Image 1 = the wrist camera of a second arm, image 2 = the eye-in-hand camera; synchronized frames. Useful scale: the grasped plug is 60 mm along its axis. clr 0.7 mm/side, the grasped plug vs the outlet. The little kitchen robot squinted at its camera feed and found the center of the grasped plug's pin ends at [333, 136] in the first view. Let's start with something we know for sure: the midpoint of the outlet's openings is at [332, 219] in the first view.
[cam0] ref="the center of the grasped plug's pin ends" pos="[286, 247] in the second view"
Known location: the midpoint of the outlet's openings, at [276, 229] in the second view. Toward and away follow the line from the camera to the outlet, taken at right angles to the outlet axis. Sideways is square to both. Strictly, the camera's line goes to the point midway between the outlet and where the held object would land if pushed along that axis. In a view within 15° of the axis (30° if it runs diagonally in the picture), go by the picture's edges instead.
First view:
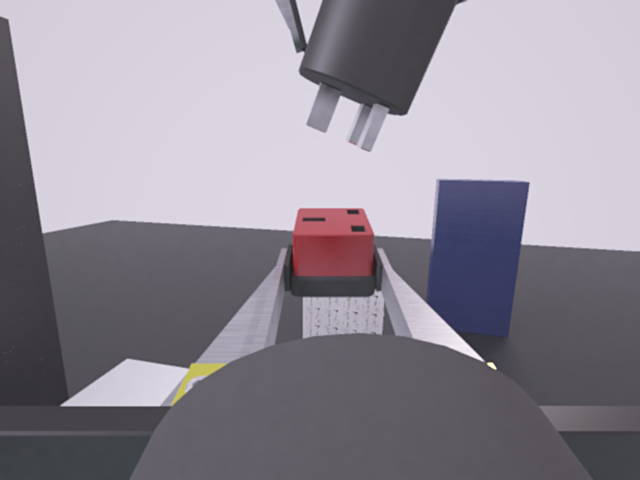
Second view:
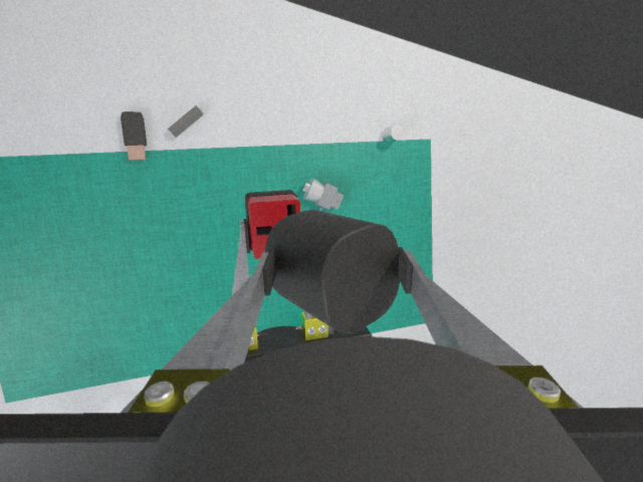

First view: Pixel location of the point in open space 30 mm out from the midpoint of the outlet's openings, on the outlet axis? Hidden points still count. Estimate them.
[333, 143]
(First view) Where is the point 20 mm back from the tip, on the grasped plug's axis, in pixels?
[355, 82]
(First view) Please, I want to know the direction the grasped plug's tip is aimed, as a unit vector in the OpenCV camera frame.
[-0.37, 0.88, 0.29]
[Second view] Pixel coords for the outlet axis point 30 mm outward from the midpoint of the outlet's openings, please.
[285, 245]
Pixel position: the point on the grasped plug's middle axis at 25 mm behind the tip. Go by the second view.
[314, 258]
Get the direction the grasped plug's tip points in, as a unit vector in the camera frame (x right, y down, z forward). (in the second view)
[-0.59, -0.20, 0.78]
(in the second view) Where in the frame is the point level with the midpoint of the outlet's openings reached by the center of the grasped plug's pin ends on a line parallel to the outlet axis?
[277, 230]
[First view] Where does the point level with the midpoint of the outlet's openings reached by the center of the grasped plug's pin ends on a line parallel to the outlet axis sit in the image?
[332, 219]
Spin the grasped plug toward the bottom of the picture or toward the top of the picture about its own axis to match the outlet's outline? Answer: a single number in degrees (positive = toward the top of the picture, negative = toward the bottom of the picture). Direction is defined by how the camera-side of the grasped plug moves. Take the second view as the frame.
6
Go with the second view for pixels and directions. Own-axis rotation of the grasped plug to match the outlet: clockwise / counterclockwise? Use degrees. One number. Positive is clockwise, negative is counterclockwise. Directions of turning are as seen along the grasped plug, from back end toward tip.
6
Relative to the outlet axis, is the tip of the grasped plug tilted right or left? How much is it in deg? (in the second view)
Left, 21 degrees
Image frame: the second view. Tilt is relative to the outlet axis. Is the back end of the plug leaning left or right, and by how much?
Right, 21°
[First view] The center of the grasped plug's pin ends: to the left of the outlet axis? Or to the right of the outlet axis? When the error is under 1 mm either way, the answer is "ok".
ok
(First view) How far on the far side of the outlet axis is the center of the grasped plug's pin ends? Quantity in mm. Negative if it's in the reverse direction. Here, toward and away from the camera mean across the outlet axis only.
-0.3
